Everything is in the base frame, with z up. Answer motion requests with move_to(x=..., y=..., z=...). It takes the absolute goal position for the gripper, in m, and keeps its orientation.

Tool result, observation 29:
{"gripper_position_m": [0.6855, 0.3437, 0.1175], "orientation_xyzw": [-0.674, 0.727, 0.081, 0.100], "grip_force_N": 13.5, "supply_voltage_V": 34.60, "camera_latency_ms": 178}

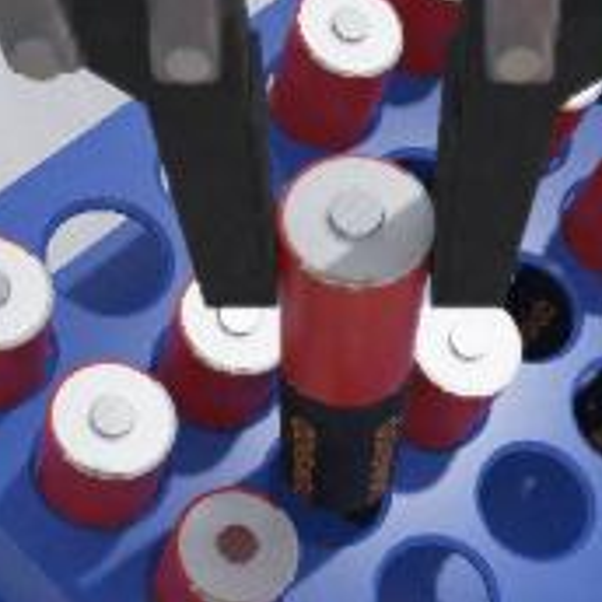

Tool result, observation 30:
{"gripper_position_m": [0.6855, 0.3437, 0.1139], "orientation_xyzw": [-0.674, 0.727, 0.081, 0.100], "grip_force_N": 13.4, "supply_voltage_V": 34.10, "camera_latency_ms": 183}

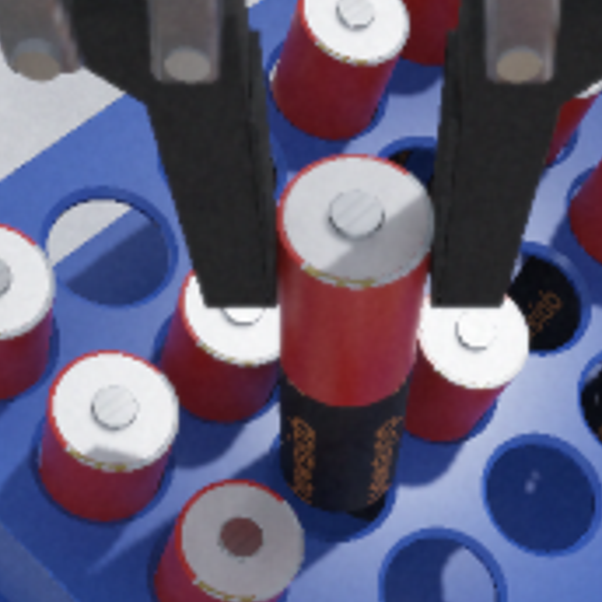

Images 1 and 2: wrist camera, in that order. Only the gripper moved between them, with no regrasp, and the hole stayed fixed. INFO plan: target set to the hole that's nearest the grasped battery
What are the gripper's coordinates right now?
[0.6855, 0.3437, 0.1139]
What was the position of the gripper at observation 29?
[0.6855, 0.3437, 0.1175]
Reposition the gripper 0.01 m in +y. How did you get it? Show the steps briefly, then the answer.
Now at [0.6855, 0.3437, 0.1139]
Move by [0.0000, 0.0100, 0.0000]
x: 0.6855 + 0.0000 = 0.6855
y: 0.3437 + 0.0100 = 0.3537
z: 0.1139 + 0.0000 = 0.1139
So: move_to(x=0.6855, y=0.3537, z=0.1139)
